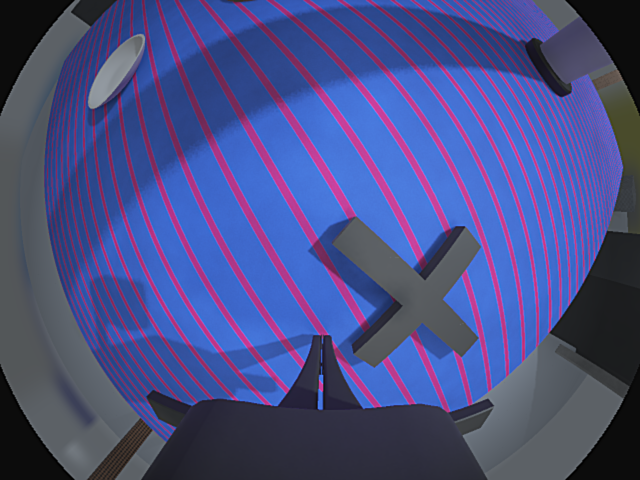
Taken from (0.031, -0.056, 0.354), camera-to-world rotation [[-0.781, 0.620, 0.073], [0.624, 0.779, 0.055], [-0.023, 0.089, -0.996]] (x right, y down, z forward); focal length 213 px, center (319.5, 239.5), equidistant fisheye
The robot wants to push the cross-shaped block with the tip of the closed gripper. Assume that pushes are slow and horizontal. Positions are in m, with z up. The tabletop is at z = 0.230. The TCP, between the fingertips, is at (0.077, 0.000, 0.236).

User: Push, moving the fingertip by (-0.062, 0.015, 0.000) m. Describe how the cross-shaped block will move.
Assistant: It slides along with almost no turn.
